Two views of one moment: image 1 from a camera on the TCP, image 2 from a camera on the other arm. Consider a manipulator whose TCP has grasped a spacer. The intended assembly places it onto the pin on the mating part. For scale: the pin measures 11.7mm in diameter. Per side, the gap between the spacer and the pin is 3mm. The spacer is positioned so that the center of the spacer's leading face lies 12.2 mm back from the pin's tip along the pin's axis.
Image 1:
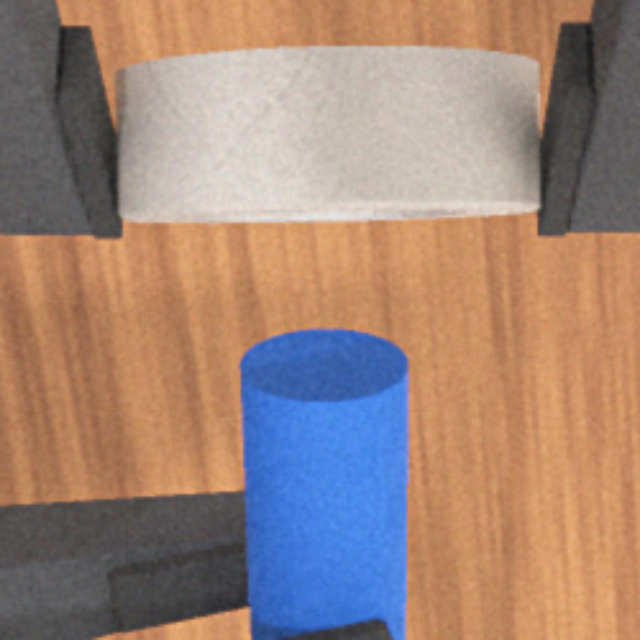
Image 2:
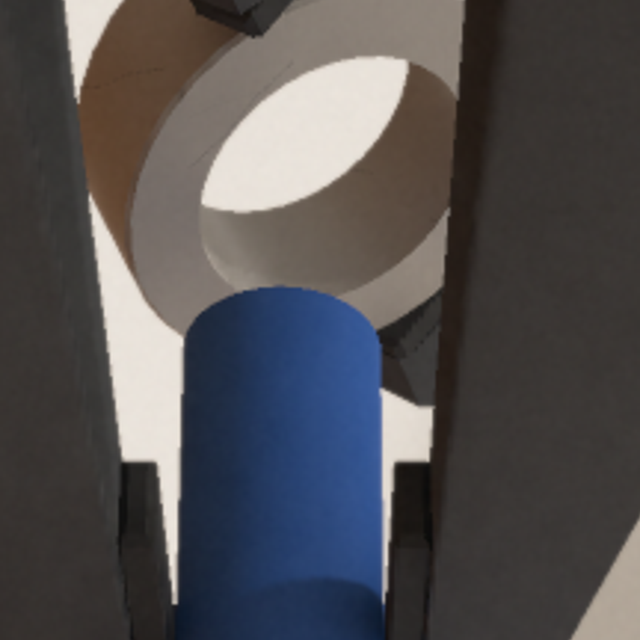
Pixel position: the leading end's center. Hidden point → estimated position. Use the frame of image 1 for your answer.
[330, 215]

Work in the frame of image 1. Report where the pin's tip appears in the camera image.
[324, 364]

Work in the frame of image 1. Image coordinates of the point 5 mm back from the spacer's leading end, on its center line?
[328, 137]

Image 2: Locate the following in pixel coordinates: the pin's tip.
[281, 353]

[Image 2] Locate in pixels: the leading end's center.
[335, 186]

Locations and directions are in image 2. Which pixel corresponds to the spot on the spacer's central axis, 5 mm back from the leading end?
[304, 134]

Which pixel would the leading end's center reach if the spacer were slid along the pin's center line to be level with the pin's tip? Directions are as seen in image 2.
[335, 348]

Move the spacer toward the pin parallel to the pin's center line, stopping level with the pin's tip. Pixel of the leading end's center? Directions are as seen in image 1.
[332, 384]

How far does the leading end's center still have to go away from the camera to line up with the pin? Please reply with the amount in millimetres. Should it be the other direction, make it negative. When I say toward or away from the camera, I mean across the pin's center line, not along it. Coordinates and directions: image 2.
0.5

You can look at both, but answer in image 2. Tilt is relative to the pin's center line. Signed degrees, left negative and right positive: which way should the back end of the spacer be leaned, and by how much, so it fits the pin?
+22°

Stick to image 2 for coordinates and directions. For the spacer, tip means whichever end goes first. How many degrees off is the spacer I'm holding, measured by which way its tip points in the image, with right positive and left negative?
22°

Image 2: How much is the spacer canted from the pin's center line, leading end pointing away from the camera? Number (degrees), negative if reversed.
-7

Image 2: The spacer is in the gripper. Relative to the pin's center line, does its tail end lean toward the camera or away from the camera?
Away

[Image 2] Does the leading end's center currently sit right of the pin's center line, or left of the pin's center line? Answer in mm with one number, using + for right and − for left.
3.2

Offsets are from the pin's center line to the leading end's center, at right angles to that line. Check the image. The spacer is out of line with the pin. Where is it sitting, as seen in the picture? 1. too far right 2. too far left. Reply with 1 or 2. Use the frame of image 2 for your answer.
1
